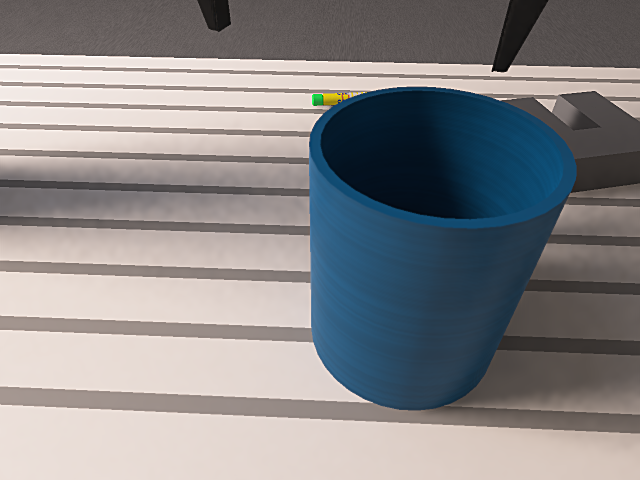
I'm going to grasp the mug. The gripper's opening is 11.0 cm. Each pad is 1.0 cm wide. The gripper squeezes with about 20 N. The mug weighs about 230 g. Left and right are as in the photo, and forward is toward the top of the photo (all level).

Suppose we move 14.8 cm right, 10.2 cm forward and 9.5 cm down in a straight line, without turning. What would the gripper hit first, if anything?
The U-shaped steel piece
